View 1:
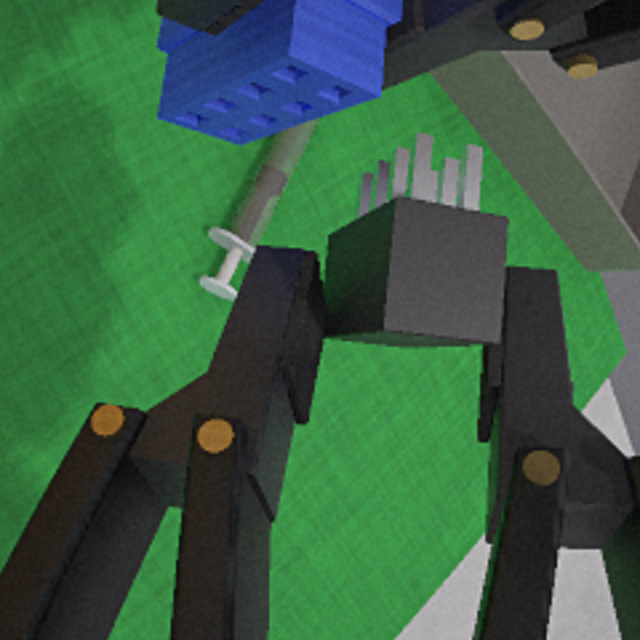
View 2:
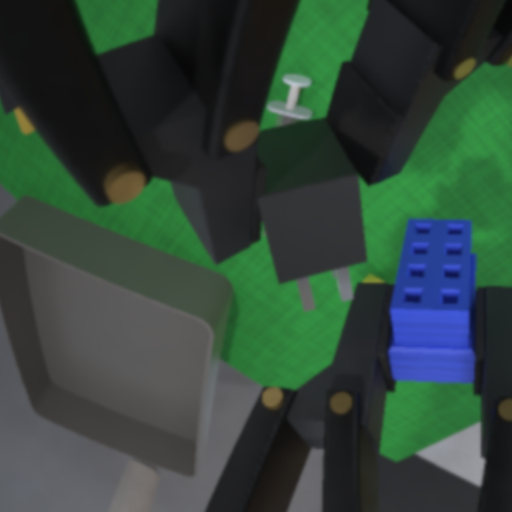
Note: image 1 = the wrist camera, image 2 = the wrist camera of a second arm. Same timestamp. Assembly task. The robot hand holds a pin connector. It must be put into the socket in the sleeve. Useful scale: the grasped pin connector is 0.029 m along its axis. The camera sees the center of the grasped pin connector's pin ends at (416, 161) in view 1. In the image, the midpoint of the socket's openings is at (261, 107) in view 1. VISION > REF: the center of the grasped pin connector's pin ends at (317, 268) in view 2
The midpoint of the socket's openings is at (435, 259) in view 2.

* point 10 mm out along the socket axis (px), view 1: (253, 173)
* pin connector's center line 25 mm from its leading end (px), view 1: (401, 318)
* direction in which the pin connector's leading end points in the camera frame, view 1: [0.08, -0.99, 0.15]
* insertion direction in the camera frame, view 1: [0.03, -0.99, 0.17]
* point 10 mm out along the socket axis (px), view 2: (434, 223)
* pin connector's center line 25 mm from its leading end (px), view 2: (298, 166)
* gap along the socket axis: 2.6 mm
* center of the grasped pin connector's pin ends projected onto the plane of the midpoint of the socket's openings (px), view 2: (319, 276)
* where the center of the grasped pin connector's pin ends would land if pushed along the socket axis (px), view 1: (416, 146)
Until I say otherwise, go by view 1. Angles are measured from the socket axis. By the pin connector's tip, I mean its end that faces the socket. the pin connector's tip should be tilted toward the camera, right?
no
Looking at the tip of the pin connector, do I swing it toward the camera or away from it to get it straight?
Away
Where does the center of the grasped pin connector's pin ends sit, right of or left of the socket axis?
right
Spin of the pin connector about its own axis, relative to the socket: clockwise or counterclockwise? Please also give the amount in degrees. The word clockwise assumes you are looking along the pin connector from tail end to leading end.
counterclockwise, 26 degrees
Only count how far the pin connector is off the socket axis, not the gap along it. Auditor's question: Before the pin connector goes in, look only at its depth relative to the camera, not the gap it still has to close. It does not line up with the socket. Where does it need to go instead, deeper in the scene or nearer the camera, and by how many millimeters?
Nearer the camera, 12.1 mm
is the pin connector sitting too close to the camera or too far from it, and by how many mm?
too far from the camera, 12.1 mm
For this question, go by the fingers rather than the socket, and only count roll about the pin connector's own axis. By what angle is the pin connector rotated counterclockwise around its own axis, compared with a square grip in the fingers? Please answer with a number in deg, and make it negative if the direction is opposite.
-25
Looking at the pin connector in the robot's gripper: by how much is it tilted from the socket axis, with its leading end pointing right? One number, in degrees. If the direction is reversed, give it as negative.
+3
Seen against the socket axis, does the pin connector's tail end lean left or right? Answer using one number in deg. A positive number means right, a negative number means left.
-3
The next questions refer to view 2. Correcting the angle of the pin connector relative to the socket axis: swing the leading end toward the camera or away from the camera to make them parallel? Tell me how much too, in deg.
away, 3 degrees
